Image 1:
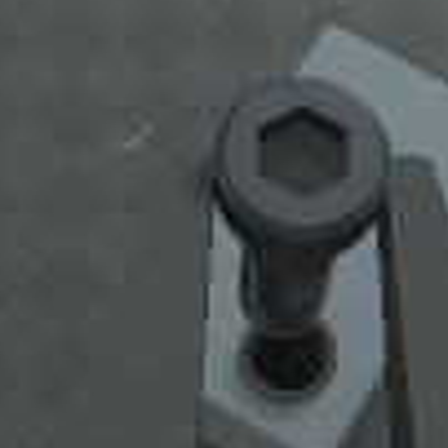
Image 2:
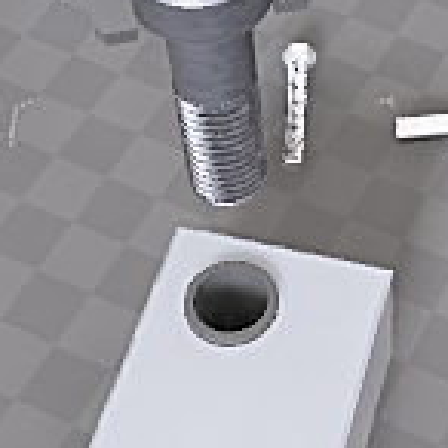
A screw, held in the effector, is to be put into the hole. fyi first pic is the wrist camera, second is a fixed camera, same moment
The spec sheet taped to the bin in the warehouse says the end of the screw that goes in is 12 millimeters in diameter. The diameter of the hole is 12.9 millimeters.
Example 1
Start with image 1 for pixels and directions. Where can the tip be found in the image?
[281, 297]

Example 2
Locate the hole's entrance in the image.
[288, 353]

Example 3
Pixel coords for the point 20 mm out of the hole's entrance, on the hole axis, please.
[295, 318]

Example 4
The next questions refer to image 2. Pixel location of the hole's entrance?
[231, 299]

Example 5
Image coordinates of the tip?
[228, 176]

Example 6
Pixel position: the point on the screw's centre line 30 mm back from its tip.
[211, 50]

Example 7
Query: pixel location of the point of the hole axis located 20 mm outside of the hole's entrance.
[221, 237]

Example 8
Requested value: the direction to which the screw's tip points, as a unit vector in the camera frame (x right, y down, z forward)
[-0.06, 0.61, 0.79]

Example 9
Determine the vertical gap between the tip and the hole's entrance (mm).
34.4 mm

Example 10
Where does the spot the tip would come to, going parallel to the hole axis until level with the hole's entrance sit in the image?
[244, 289]

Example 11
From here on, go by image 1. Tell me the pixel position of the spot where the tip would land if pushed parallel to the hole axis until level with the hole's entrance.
[272, 360]

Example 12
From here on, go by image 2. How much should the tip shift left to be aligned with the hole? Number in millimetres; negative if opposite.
2.5

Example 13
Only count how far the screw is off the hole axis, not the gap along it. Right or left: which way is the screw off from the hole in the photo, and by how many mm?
Right, 2.5 mm

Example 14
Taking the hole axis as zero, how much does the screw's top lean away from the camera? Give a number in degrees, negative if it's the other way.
0

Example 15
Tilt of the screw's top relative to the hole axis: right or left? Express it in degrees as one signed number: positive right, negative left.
0

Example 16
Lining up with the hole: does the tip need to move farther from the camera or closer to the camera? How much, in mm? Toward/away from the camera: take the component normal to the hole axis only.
Closer, 1.5 mm

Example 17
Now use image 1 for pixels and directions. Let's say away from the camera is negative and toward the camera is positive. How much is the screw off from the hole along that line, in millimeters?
+1.7 mm

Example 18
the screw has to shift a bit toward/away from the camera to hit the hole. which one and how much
away, 1.7 mm
